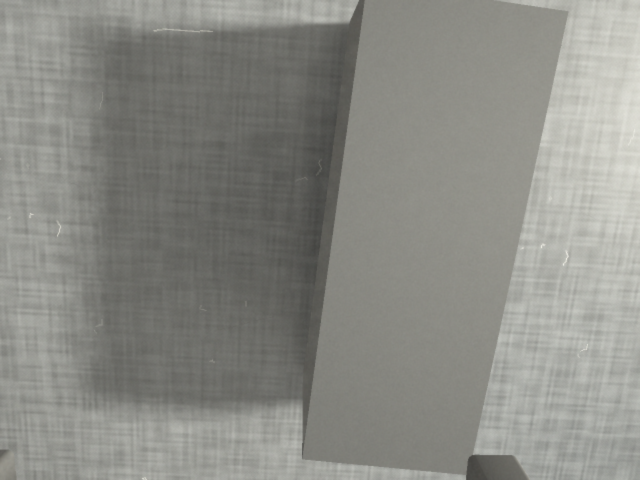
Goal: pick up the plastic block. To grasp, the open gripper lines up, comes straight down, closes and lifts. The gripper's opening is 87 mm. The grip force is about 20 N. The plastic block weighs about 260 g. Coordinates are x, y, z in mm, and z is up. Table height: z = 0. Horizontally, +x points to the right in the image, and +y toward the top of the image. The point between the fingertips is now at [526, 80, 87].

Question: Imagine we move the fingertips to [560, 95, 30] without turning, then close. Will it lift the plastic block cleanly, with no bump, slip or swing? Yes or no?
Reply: Yes

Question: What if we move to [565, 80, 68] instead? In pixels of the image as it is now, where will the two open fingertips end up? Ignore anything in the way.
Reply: [233, 409] and [603, 414]
